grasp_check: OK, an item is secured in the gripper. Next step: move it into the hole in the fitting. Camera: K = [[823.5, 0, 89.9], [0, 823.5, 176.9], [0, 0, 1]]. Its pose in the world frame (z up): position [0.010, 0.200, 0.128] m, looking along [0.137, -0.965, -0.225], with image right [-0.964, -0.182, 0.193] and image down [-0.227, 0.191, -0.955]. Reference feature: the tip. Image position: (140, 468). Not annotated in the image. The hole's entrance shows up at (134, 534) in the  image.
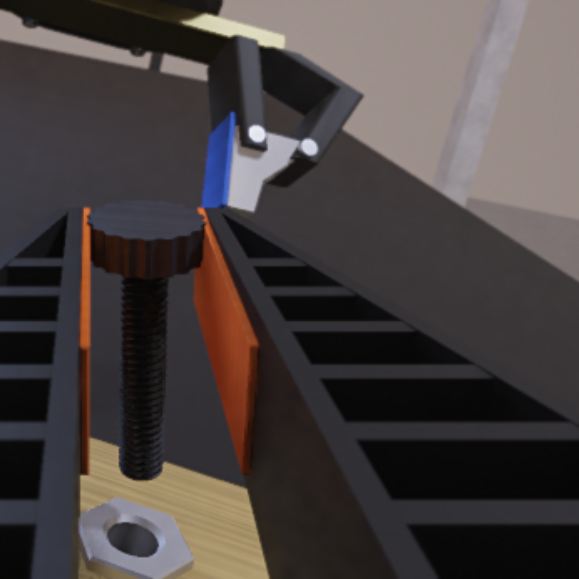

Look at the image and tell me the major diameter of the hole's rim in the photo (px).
53 px

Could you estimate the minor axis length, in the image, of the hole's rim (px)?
33 px

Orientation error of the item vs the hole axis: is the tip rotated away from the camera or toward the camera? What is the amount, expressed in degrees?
away, 6 deg

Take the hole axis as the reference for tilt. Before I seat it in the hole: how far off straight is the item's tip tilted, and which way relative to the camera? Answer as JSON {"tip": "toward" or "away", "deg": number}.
{"tip": "away", "deg": 6}

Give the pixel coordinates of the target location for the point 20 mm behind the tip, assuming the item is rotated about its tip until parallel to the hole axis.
(173, 330)

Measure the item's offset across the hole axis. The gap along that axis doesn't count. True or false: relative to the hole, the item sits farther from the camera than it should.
True

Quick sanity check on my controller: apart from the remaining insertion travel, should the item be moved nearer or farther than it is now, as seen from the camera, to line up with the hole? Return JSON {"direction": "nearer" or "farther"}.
{"direction": "nearer"}

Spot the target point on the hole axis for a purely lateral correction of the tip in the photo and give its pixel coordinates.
(146, 482)

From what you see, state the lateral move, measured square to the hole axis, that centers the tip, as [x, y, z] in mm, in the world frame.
[-1.1, 2.8, 0.0]

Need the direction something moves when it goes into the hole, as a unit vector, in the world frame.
[0.00, 0.00, -1.00]

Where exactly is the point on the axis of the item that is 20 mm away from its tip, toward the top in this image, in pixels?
(143, 332)

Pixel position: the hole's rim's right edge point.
(159, 542)

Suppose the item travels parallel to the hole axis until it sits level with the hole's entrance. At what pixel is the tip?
(128, 519)

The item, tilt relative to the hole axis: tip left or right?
right

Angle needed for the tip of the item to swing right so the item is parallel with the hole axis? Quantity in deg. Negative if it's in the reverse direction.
-10

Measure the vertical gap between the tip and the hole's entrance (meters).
0.0079 m

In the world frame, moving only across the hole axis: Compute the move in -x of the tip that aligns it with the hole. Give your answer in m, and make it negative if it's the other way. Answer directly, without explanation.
0.0011
